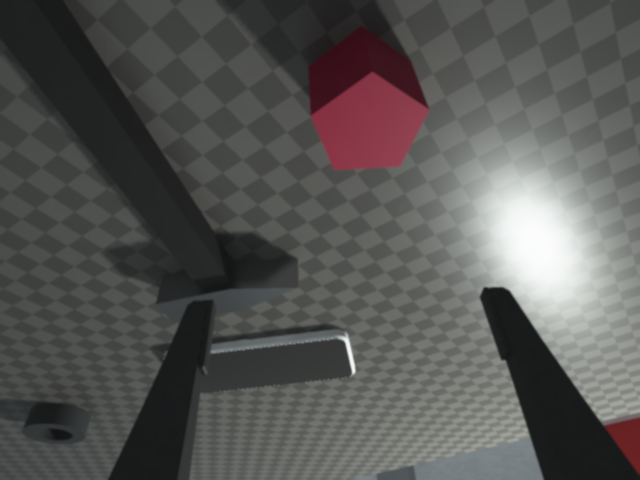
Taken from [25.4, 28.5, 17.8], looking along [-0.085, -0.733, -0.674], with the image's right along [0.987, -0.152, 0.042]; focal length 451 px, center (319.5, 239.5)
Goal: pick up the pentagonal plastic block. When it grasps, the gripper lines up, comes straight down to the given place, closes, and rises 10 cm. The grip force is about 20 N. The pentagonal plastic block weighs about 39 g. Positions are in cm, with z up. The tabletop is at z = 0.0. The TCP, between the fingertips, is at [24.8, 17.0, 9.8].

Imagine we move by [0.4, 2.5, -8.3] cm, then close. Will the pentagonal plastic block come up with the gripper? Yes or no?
Yes

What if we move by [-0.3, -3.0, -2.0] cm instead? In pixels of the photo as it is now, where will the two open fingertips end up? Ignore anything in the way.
[238, 305] and [449, 296]

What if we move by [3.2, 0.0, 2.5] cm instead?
[320, 367] and [627, 352]

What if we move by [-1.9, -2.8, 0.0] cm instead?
[189, 353] and [419, 342]

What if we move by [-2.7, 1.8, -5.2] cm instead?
[143, 164] and [369, 155]
